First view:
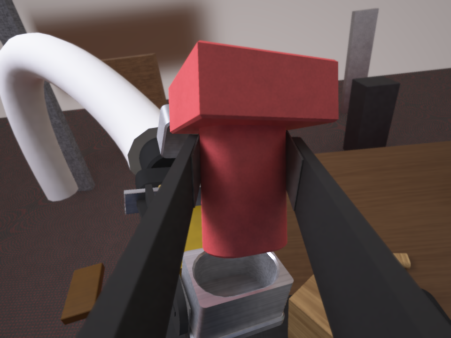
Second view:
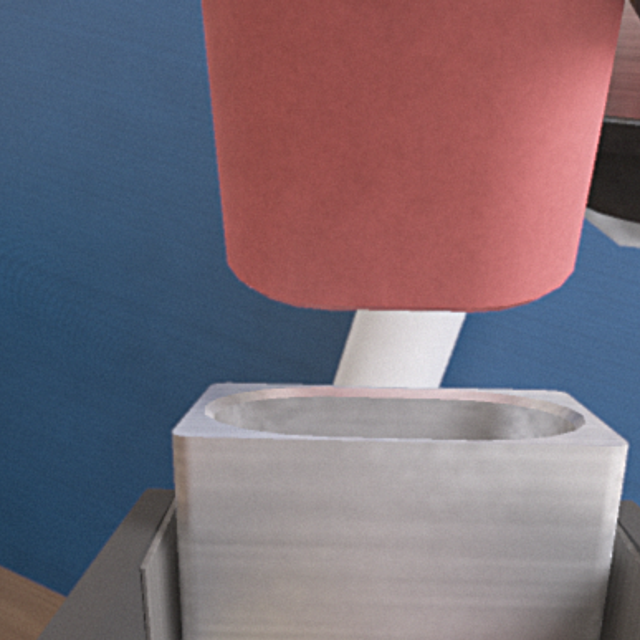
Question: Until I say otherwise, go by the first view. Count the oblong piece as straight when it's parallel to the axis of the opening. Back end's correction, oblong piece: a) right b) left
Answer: a

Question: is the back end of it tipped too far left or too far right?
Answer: left

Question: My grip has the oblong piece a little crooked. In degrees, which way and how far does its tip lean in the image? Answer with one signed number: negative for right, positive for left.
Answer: -13°

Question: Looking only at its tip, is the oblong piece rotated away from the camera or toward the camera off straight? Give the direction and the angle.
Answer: Toward the camera, 22°

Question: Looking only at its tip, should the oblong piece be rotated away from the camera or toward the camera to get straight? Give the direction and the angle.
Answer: Away from the camera, 22°

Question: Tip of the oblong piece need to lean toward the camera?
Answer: No

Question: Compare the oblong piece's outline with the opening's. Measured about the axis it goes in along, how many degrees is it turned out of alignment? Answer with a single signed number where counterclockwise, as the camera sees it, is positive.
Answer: -2 degrees

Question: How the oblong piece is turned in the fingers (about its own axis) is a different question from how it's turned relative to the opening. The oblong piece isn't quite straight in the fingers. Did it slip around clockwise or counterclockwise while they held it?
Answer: It slipped around counterclockwise, 23 degrees.

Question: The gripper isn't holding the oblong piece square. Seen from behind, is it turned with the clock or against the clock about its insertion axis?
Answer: It's turned against the clock.

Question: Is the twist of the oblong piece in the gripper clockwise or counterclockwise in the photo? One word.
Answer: counterclockwise

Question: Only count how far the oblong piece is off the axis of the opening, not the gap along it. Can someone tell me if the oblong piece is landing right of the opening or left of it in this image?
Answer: It's landing right of it.

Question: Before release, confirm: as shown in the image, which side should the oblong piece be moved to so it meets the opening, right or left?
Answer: Left

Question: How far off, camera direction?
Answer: 2.9 mm too close to the camera.

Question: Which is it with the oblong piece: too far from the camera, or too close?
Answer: Too close to the camera, 2.9 mm.

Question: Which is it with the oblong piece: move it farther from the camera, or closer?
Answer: Move it farther from the camera, 2.9 mm.
